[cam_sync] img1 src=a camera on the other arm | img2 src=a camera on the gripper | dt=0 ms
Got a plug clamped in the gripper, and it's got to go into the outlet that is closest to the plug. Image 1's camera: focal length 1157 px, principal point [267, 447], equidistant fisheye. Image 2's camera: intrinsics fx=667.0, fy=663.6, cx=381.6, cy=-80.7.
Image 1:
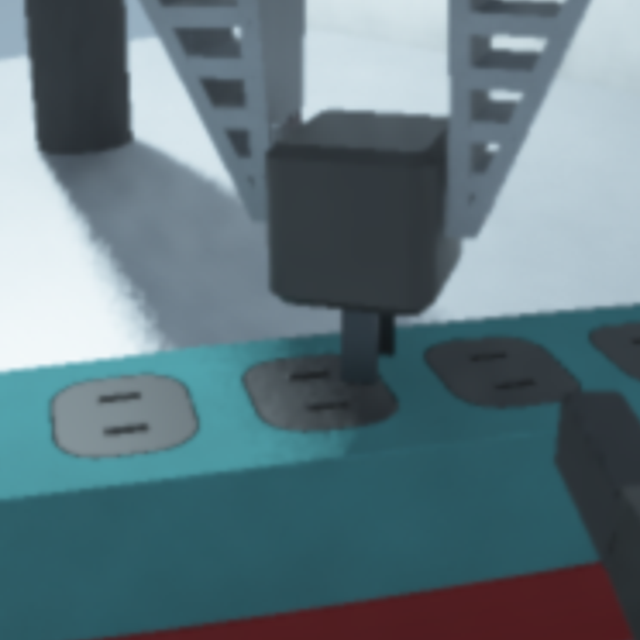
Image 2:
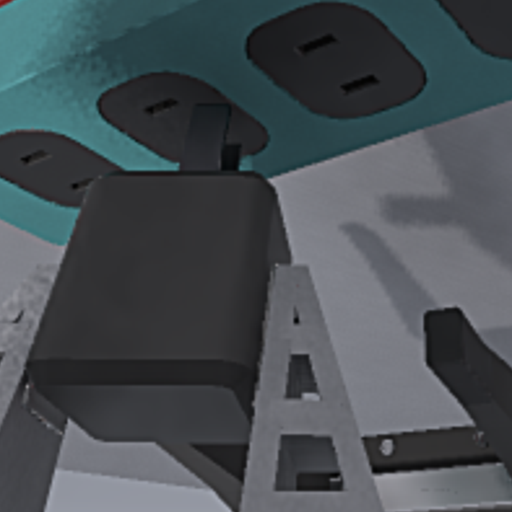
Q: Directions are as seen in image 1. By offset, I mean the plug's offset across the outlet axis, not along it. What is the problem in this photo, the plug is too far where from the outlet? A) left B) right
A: B
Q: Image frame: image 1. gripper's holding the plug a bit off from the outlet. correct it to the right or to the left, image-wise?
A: to the left
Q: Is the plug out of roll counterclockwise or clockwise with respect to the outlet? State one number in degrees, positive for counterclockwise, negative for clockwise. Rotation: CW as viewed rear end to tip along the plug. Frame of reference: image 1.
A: -31
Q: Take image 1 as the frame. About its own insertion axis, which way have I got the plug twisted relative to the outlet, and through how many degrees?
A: Clockwise, through 31 degrees.
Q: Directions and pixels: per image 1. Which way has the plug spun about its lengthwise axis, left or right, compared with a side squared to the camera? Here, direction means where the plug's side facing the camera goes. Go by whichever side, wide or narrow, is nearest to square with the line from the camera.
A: Left
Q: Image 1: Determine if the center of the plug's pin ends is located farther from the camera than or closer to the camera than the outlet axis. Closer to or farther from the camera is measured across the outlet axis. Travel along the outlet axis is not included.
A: Farther
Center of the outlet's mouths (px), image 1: [318, 390]
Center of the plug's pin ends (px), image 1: [368, 368]
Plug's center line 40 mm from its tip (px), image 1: [369, 147]
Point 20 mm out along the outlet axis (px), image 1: [317, 283]
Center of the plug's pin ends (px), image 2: [219, 125]
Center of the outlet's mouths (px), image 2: [185, 124]
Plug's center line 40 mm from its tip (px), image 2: [163, 387]
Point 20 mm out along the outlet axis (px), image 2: [157, 230]
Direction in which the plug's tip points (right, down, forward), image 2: [0.01, -0.65, 0.76]
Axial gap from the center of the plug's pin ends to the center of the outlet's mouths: 0.0031 m
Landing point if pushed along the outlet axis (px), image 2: [223, 110]
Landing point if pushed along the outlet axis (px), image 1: [368, 384]
